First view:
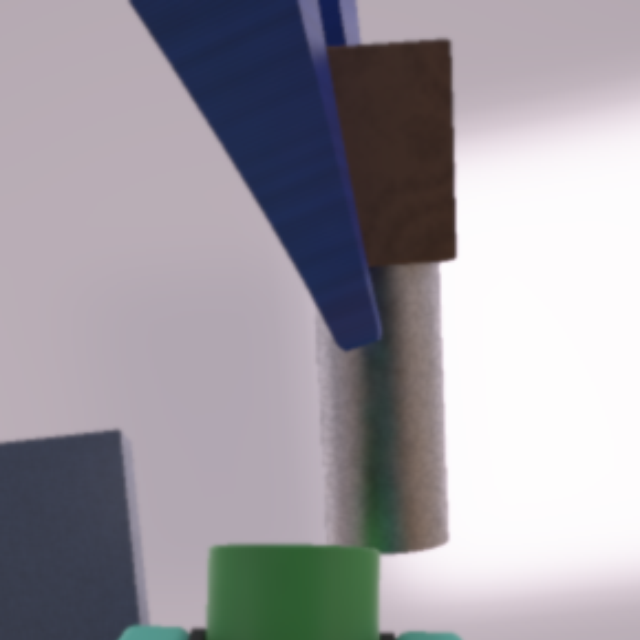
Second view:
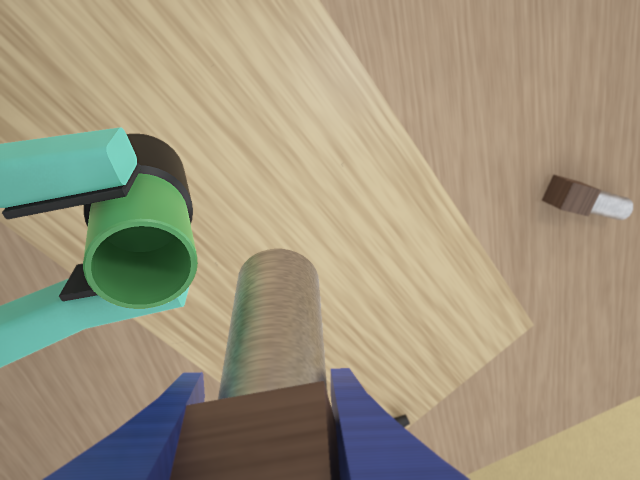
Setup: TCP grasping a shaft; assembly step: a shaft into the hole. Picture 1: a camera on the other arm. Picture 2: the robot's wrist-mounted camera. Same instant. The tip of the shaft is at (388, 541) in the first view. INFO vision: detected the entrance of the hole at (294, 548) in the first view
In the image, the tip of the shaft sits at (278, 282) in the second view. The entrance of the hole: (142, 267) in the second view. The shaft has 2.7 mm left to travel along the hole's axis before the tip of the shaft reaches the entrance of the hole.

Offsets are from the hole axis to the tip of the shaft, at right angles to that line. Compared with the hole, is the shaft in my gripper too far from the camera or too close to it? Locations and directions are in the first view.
It's too far from the camera.
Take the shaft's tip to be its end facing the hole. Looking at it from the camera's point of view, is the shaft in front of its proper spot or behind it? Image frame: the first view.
behind
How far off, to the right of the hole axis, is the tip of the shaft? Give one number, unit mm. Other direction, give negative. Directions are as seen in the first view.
13.5
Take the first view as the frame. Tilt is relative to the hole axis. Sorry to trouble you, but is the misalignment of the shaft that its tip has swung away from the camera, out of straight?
Yes
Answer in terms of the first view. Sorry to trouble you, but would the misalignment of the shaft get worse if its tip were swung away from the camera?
Yes
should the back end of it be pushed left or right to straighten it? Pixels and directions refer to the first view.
right
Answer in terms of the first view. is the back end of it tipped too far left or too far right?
left
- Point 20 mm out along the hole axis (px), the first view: (297, 401)
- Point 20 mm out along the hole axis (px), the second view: (145, 328)
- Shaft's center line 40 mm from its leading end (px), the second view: (272, 425)
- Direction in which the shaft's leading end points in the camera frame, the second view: [-0.04, -0.52, 0.85]
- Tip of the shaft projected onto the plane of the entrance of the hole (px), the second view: (275, 276)
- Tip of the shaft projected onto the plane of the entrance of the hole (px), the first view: (387, 558)
